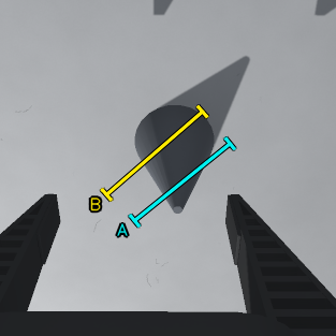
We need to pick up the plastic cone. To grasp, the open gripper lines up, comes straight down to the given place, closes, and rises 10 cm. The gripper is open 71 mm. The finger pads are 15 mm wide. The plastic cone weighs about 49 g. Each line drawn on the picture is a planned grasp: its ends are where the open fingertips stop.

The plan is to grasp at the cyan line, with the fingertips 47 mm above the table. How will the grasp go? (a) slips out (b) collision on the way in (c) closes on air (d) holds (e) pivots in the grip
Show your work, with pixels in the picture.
Open fingertips: (134, 220) and (230, 143)
Way in: clear.
The fingers overlap it by 25 mm from their tips.
Width at the pads: 20 mm
Once gripped, the pads press on it about 20° from head-on.
Weight: about 49 g
Center of mass: (175, 156), 2 mm horizontally from the middle of where it's gripped
The pads can hold that.
Answer: d
